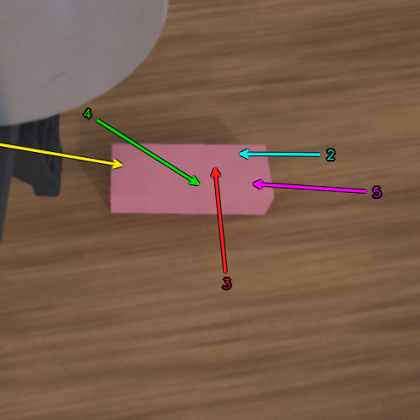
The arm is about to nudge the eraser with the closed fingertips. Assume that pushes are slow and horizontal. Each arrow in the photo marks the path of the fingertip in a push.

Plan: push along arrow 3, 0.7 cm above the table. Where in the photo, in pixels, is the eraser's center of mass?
(187, 179)

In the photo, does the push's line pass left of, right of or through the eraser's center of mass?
Right of it

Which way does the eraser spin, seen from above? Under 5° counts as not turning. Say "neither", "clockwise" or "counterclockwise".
counterclockwise
